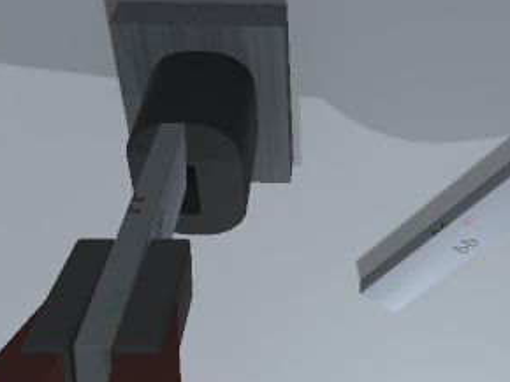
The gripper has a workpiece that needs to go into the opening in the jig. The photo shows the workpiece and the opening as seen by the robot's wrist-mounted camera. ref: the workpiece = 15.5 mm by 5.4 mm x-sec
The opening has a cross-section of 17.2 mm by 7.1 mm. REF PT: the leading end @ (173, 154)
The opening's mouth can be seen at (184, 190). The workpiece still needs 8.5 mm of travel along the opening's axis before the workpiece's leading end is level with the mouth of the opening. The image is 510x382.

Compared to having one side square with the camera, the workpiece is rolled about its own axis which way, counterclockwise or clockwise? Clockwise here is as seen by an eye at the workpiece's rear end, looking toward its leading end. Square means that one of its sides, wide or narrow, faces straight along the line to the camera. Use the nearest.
Counterclockwise
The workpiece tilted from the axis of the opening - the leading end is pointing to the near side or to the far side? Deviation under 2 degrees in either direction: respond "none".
Far side
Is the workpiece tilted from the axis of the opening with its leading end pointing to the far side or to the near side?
Far side
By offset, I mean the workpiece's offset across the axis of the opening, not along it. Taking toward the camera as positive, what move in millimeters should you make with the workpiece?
-19.8 mm
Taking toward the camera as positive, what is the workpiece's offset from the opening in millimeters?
19.8 mm
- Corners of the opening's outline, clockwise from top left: (166, 164), (195, 165), (201, 214), (173, 213)
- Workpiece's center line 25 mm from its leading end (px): (155, 210)
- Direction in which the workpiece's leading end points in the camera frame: [-0.02, -0.26, 0.97]
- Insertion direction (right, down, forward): [0.05, -0.55, 0.83]
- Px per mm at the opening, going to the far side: 2.8
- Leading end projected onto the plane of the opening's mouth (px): (180, 128)
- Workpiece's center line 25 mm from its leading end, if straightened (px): (150, 242)
